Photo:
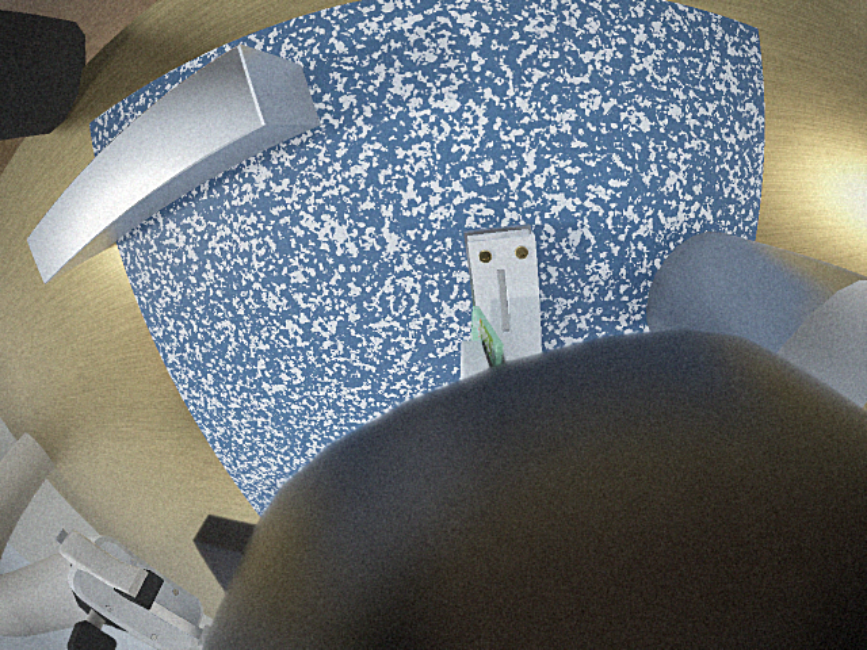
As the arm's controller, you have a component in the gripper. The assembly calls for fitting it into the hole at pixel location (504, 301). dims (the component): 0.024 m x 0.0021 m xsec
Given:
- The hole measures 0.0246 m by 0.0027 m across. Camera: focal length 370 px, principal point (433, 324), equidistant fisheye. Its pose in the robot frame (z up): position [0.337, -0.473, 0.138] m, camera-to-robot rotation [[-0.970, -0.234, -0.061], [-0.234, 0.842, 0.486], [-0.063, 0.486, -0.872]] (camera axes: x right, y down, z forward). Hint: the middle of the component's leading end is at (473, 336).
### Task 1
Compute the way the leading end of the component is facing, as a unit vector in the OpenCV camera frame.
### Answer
[-0.11, -0.39, 0.91]

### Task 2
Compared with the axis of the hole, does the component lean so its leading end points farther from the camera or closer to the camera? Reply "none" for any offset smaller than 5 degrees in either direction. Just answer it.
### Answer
none

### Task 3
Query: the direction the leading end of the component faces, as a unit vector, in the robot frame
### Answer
[0.15, 0.14, -0.98]

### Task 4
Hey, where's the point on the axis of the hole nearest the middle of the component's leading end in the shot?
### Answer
(505, 306)

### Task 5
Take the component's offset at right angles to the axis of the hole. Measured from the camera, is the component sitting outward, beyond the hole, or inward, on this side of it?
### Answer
Outward

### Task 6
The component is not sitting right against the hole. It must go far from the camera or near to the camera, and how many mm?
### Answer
Near to the camera, by 10 mm.

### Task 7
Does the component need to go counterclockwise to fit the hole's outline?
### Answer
Yes

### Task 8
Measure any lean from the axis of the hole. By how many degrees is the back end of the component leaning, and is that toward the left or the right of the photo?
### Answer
11°, toward the right.

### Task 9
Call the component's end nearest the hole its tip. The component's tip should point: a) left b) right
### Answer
b

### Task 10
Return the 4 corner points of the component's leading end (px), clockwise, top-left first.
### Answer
(472, 305), (478, 305), (474, 365), (468, 365)

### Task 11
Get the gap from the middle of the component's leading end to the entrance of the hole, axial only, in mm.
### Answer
5 mm

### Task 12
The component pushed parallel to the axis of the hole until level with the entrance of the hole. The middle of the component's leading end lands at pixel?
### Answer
(473, 331)
